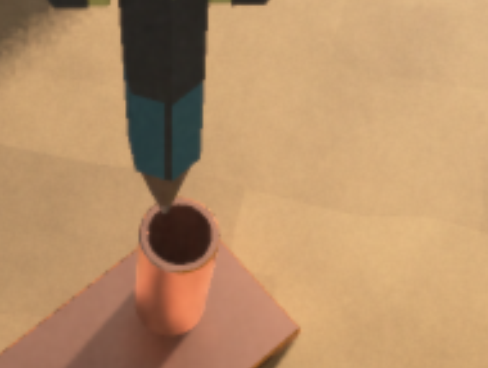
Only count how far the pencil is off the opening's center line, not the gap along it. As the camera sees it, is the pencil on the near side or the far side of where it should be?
the near side

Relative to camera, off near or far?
Near

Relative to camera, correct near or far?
Far

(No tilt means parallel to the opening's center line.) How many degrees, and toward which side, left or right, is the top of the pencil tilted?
3 degrees, left

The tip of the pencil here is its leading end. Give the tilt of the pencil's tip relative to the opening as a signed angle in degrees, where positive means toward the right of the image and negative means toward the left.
+3°

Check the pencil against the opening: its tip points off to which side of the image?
Right

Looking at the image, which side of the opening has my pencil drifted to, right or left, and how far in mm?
Left, 3 mm

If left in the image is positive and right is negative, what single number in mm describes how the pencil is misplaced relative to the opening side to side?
+3 mm
